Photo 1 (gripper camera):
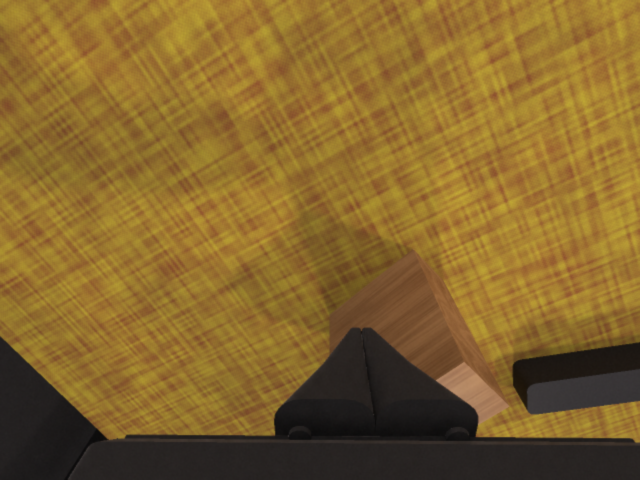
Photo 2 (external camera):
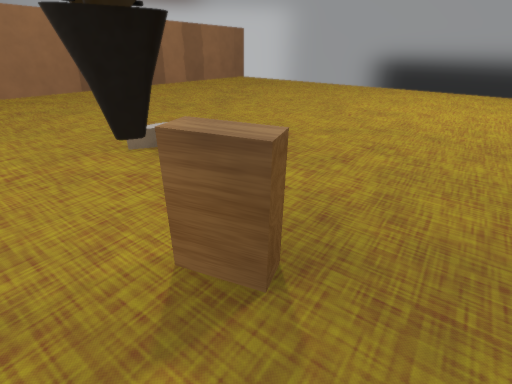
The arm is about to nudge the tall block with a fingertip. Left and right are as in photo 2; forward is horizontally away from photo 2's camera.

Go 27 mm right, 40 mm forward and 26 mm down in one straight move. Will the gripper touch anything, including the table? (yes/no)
yes
